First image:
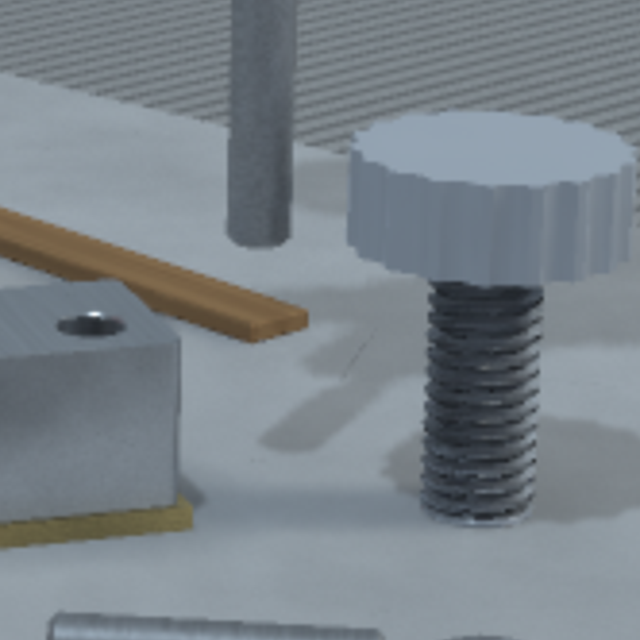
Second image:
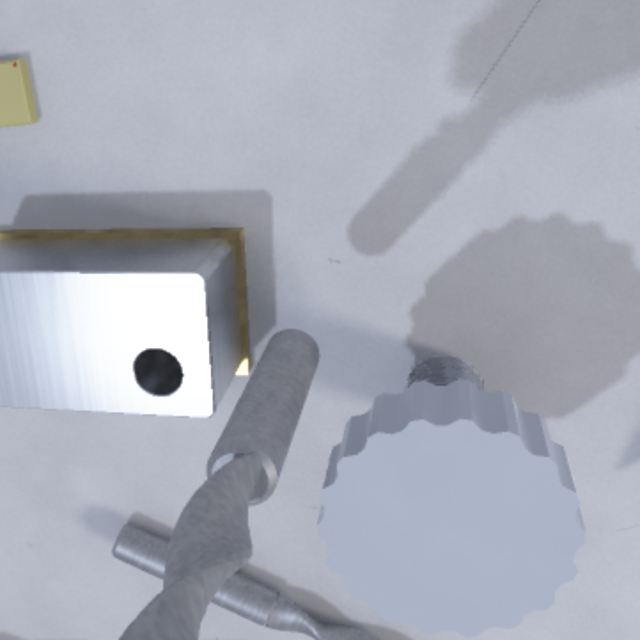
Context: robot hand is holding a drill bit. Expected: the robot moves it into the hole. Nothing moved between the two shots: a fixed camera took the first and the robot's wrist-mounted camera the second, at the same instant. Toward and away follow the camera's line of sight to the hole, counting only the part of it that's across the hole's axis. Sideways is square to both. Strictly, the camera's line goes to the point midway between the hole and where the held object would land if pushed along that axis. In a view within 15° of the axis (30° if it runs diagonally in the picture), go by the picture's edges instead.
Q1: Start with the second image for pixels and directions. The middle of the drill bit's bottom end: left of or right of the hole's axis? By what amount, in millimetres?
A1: 23 mm right
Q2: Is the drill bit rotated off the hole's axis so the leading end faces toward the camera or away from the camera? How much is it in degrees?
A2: 0 deg
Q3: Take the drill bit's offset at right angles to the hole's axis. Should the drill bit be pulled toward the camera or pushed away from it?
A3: pushed
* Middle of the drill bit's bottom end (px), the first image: (258, 241)
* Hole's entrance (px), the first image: (90, 325)
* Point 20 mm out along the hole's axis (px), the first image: (92, 211)
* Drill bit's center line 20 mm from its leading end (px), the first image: (261, 129)
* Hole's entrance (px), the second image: (157, 372)
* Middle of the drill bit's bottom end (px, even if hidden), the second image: (293, 352)
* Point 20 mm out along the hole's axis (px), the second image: (128, 410)
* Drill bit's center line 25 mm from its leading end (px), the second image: (271, 404)
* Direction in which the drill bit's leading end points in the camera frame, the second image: [0.26, -0.39, 0.88]
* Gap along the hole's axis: 9 mm
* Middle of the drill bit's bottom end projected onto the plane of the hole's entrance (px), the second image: (300, 335)
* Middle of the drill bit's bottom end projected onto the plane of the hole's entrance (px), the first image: (256, 292)
